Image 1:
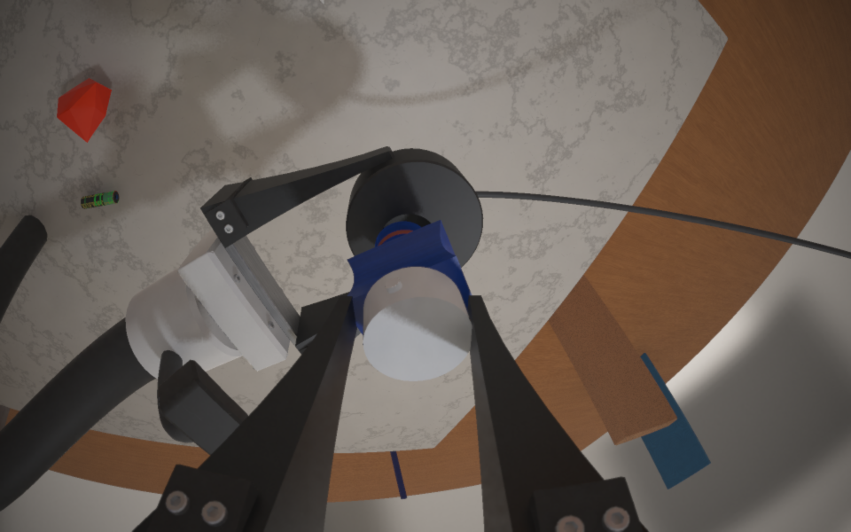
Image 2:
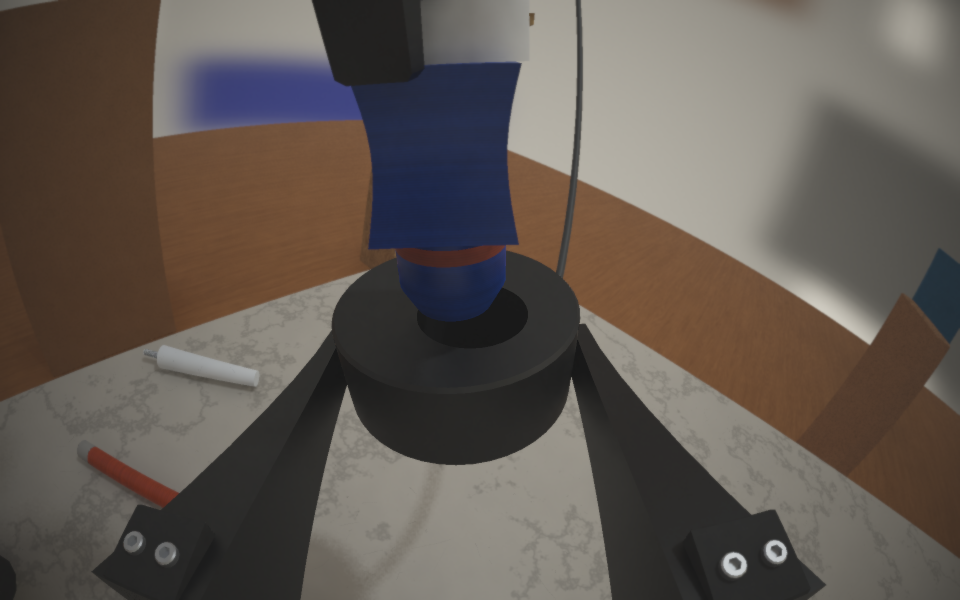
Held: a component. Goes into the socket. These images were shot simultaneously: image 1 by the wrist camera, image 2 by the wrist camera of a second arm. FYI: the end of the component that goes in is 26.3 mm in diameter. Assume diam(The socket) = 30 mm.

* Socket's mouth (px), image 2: (472, 312)
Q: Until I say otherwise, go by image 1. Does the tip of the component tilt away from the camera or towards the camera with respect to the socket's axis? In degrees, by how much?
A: 0 degrees
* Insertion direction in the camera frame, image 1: [-0.13, -0.49, 0.86]
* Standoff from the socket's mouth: 6.1 mm
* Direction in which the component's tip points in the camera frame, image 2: [0.02, 0.83, 0.56]
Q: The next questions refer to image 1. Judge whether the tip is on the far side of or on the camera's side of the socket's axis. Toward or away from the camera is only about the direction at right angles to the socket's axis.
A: Camera's side
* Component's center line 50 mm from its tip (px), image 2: (443, 97)
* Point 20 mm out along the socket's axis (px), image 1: (412, 259)
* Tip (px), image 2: (453, 298)
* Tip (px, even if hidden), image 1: (401, 241)
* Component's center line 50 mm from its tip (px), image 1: (411, 298)
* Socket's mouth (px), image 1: (408, 241)
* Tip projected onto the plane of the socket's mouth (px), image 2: (455, 317)
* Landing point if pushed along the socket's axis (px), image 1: (400, 235)
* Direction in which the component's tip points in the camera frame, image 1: [-0.13, -0.49, 0.86]
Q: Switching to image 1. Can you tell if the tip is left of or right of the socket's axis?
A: Left
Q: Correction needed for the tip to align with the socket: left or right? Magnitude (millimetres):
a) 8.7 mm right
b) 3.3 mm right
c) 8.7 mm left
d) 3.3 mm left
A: b
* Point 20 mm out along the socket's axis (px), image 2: (470, 245)
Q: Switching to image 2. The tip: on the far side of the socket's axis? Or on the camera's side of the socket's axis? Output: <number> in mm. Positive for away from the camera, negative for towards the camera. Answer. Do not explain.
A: -2.1
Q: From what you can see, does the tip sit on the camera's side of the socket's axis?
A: Yes
